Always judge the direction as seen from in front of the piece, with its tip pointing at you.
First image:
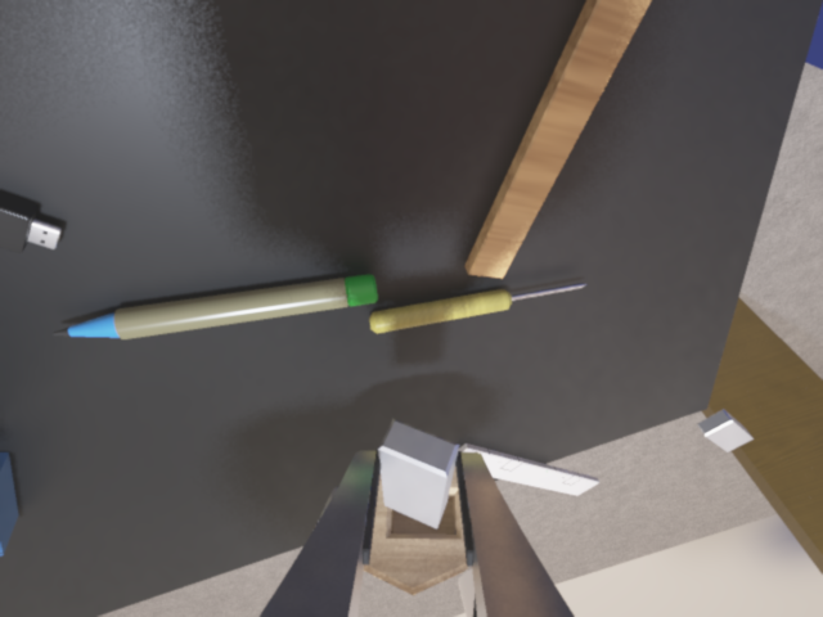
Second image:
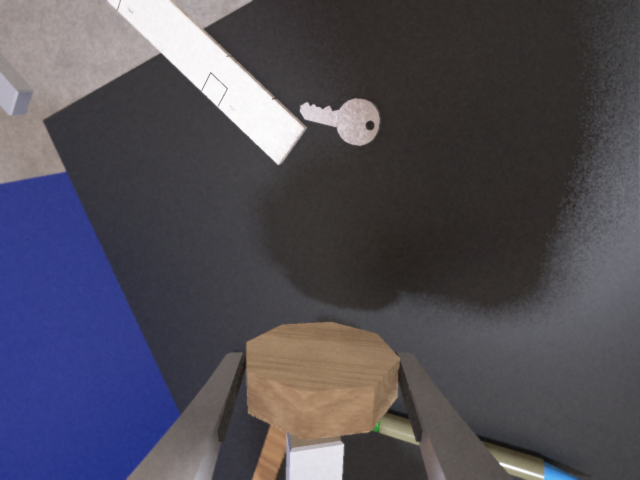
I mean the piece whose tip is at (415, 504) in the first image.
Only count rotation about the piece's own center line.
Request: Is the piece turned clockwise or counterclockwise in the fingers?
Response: counterclockwise

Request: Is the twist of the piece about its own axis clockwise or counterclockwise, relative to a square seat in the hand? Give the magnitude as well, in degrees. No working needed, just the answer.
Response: counterclockwise, 22.1 degrees
